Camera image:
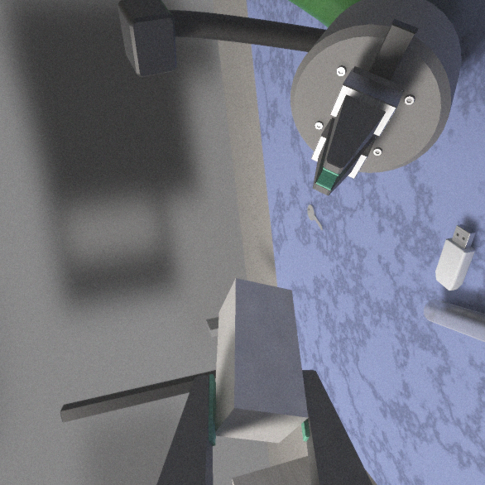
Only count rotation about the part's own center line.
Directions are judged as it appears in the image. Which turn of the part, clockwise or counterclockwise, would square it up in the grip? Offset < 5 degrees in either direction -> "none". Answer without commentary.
counterclockwise
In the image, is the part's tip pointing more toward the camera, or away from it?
away
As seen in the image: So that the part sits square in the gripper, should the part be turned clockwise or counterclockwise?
counterclockwise
